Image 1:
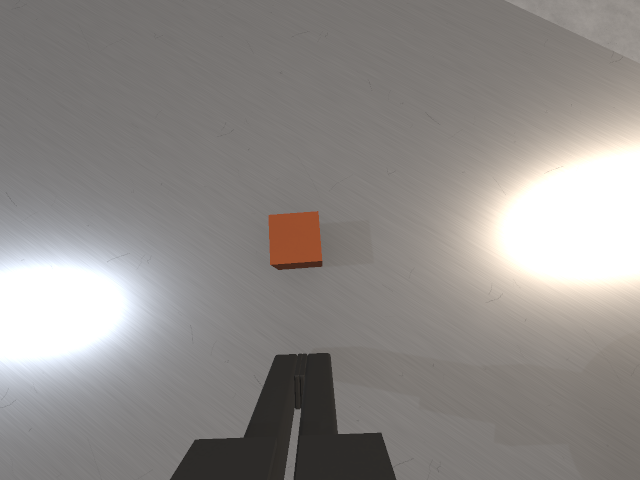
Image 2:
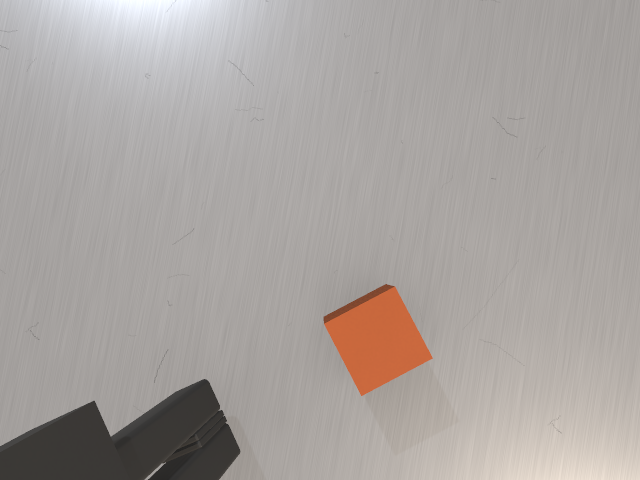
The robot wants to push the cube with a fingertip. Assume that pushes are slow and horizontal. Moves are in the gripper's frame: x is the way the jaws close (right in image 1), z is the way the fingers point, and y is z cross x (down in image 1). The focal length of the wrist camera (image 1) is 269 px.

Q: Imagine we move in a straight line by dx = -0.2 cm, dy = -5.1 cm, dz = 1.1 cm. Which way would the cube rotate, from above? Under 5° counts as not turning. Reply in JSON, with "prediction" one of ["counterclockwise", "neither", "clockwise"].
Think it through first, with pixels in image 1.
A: The push goes from (303, 367) to (296, 258).
In image 1, it goes mostly up.
The center of mass is at (297, 242).
The push's line passes through the center of mass.
Pushing up, through the center of mass, slides it with almost no turn.
Answer: {"prediction": "neither"}
